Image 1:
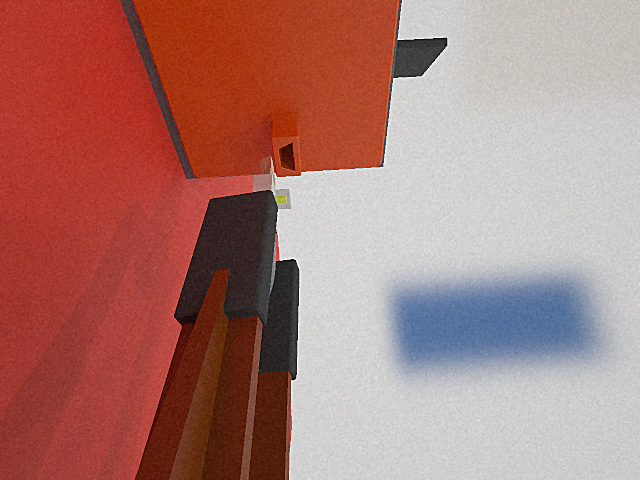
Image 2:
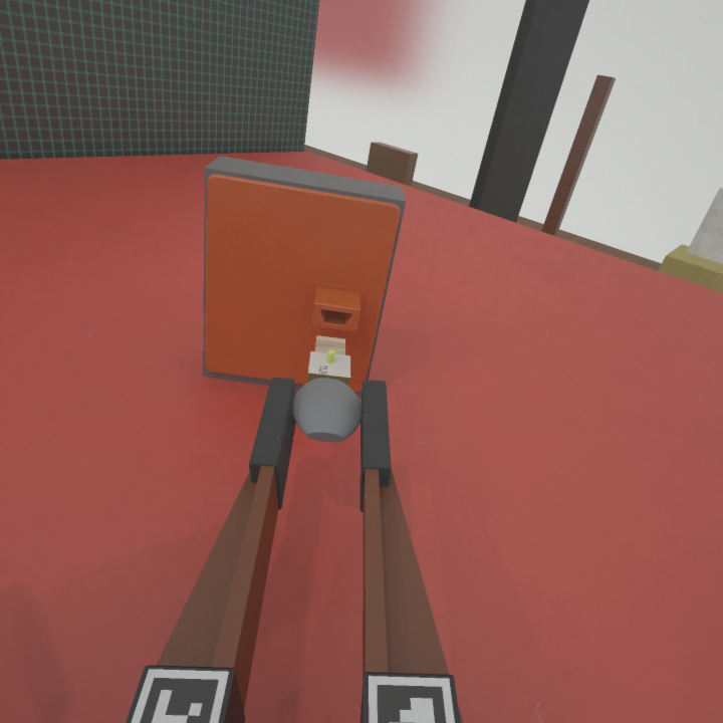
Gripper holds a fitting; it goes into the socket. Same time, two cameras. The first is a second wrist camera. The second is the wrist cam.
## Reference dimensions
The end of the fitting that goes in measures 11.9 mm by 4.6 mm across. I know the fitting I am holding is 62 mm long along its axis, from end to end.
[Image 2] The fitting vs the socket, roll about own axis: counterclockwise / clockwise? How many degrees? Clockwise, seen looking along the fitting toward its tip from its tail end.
Counterclockwise, 1 deg
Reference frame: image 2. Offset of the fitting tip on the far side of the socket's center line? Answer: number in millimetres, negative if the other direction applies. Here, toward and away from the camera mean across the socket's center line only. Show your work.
Image 2: tip at (330, 341), socket at (335, 318)
Image 1: tip at (268, 167), socket at (286, 158)
Let g be the gap along the axis, d the offset away from image 2's camera, and s the offset to the right in image 2
s ≈ -1.3 mm
In image 2 it looks 10.0 mm out along the axis: 0.45 g + 0.9 d + 0.01 s = 10.0
In image 1 it looks -7.7 mm across the axis (right is positive): -0.99 d + 0.16 s = -7.7
Solving: g = 7.1 mm, d = 7.6 mm
So: 7.6
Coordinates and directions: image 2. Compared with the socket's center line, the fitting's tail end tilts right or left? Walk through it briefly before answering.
Tip at (330, 341)
50 mm back along its center line: (327, 414)
If it were straight, that would be at (323, 414)
The difference has a component of 4.1 px right
At about 2.99 px/mm, that's 4.1 / 2.99 = 1.4 mm
Its tail end leans asin(1.4 / 50) = 2° that way, so its tip points left
So: Right
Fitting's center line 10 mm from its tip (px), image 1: (267, 182)
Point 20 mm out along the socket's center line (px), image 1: (286, 186)
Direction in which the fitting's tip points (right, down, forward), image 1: [-0.07, -0.74, 0.67]
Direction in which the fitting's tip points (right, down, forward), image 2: [-0.01, -0.53, 0.85]
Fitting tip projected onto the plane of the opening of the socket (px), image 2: (331, 333)
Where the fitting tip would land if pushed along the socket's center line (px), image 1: (268, 157)
